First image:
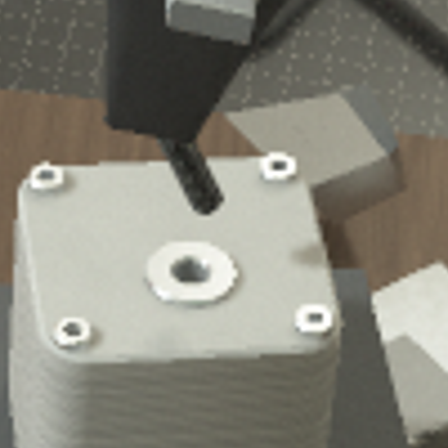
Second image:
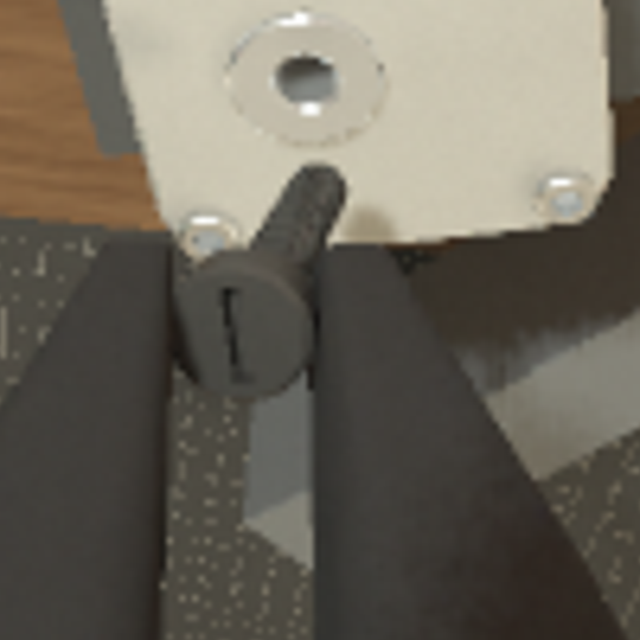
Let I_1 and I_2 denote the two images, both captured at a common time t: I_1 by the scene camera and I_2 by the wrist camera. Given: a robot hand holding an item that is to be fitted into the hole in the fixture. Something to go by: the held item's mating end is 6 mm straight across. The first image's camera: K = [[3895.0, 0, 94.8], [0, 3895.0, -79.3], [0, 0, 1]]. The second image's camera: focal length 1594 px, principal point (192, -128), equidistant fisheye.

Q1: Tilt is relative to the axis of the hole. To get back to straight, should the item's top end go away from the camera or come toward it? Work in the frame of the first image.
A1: Away

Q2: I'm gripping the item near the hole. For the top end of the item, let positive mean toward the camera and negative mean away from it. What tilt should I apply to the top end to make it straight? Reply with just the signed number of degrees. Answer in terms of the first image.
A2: -10

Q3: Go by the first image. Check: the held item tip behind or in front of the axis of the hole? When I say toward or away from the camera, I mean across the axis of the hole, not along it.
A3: behind

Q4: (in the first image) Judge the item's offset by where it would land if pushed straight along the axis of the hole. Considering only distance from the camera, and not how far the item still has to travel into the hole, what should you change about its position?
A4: Move it closer to the camera

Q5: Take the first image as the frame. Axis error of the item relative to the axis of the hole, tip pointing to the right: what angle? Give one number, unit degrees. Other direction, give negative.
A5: 22

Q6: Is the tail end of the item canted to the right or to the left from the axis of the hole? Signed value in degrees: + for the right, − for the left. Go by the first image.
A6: -22
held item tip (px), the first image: (208, 202)
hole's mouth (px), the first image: (191, 270)
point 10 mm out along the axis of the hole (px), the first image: (195, 228)
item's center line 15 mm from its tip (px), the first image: (180, 149)
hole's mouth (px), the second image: (305, 84)
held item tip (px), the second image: (318, 190)
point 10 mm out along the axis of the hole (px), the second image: (302, 143)
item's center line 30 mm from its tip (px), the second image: (258, 298)
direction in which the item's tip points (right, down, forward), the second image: [0.23, -0.10, 0.97]
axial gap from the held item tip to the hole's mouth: 14.9 mm
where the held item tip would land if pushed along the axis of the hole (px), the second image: (321, 99)
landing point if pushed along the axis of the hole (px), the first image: (202, 264)

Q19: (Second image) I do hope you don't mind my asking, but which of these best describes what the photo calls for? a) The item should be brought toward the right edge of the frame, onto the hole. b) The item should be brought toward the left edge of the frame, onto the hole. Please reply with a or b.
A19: b
